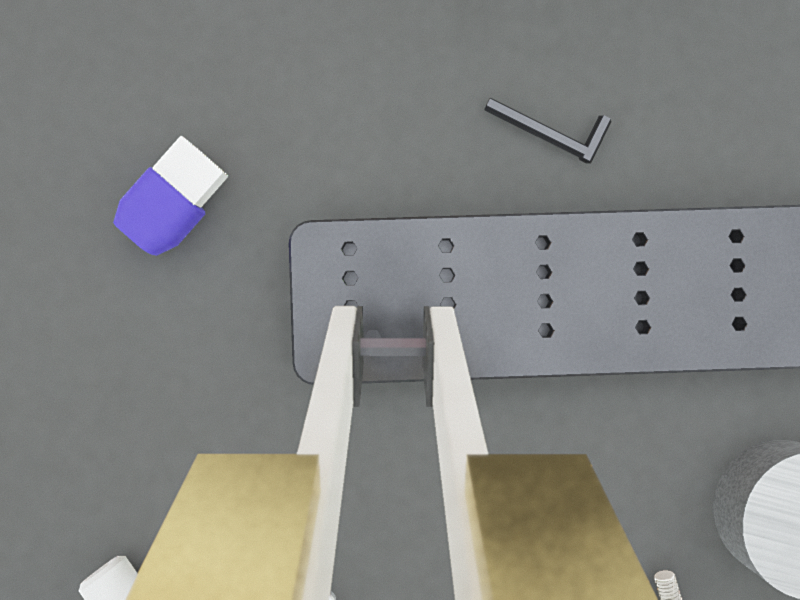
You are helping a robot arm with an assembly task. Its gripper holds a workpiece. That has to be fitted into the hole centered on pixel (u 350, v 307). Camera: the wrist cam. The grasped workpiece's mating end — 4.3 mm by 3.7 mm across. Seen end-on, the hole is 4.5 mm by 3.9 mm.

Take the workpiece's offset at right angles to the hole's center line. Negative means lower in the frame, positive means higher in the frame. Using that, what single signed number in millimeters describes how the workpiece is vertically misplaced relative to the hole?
-7.9 mm

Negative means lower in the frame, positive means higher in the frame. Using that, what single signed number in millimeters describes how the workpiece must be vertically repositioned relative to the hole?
+7.9 mm

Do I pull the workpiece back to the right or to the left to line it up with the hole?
left
